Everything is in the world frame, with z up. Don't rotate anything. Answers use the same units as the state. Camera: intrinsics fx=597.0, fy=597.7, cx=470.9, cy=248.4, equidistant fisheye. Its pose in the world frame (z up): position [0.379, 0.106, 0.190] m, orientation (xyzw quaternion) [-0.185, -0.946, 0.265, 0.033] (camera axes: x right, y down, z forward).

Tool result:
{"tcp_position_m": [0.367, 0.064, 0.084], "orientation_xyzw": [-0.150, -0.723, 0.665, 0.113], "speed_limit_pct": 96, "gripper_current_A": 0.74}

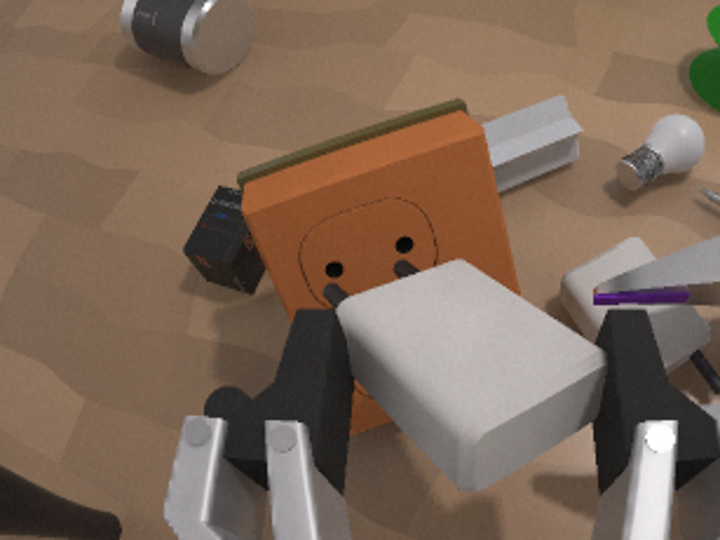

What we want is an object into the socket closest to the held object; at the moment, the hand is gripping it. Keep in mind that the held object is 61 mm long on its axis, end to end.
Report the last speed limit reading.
96%
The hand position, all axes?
[0.367, 0.064, 0.084]
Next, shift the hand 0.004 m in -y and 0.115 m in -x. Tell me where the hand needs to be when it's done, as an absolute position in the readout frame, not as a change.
[0.252, 0.060, 0.084]
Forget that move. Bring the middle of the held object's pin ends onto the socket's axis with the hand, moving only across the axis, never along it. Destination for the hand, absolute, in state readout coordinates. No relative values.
[0.365, 0.065, 0.083]
